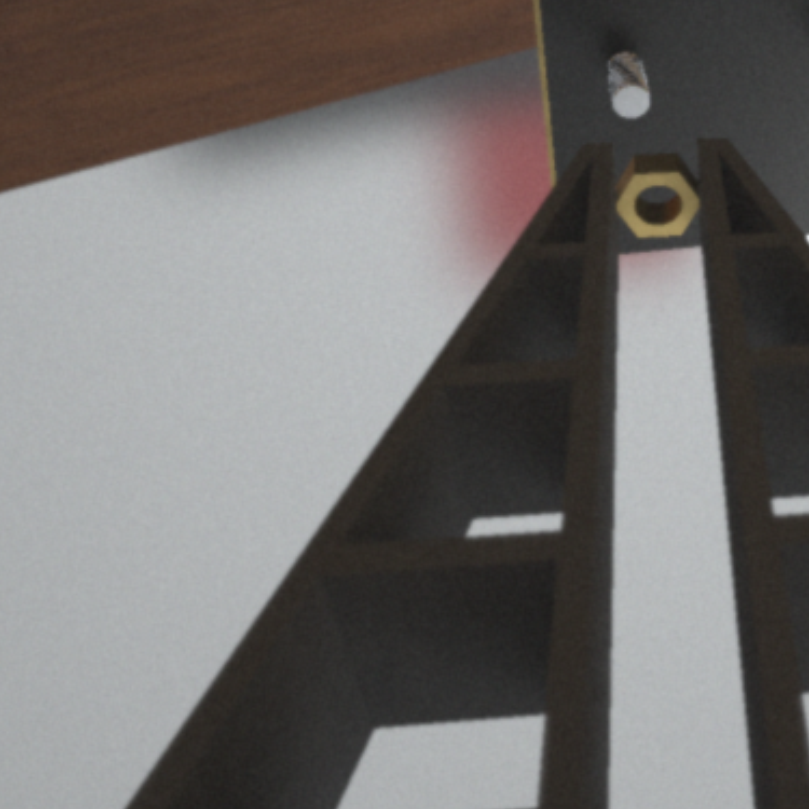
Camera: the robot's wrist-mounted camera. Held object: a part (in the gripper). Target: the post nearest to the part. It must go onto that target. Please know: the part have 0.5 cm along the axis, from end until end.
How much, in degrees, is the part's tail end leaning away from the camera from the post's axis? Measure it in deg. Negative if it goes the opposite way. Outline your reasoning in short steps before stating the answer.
If it were straight, the part would be seen about 35° from end-on
It's seen about 33° from end-on
Its tail end leans 35 - 33 = 2° towards the camera, so its leading end points away from the camera
Final answer: -2
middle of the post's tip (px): (631, 102)
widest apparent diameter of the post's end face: 38 px
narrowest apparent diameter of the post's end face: 33 px
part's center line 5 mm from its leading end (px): (658, 205)
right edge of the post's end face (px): (650, 98)
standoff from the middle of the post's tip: 22.3 mm
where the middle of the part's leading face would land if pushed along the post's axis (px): (640, 101)
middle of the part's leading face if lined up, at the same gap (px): (647, 184)
